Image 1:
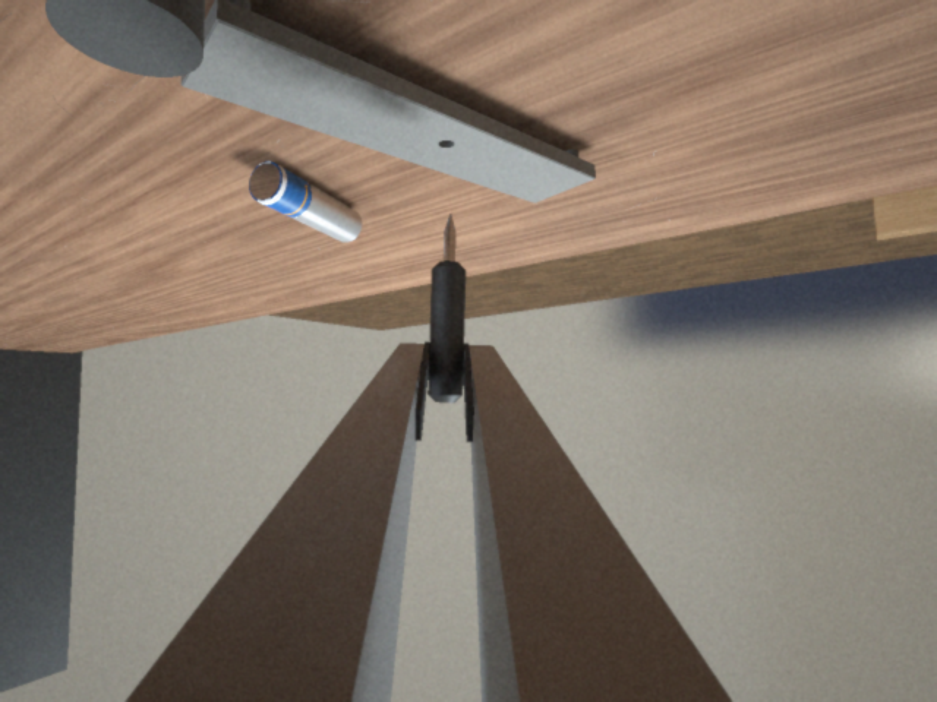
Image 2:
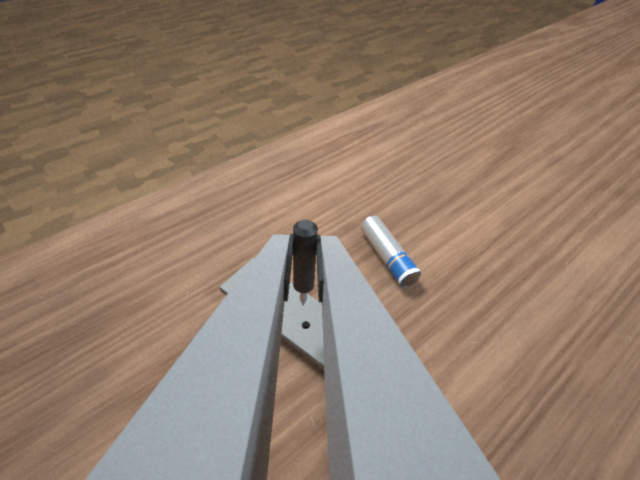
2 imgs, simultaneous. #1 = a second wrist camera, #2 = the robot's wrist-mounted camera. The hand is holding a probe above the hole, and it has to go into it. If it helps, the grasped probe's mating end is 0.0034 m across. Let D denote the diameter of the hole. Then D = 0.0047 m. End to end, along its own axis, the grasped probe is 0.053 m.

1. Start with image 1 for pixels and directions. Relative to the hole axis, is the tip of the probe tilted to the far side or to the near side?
Near side
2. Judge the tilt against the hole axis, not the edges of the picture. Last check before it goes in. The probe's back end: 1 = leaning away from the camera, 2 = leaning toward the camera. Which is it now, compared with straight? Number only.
1
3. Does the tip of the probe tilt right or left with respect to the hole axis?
Right
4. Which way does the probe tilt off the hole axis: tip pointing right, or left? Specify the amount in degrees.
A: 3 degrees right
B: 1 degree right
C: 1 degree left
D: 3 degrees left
A
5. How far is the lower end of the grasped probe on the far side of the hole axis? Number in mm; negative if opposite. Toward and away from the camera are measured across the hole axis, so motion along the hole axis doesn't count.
-0.9
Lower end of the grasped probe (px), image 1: (450, 213)
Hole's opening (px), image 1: (446, 144)
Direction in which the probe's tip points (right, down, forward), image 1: [0.03, -1.00, 0.04]
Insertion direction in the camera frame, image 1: [-0.02, -0.99, 0.10]
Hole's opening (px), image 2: (305, 325)
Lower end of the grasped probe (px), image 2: (303, 305)
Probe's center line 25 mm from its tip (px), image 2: (304, 271)
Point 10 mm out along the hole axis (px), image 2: (305, 315)
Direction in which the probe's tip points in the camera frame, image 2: [-0.05, 0.71, 0.70]
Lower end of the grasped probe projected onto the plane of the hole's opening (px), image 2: (304, 326)
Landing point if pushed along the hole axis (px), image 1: (449, 142)
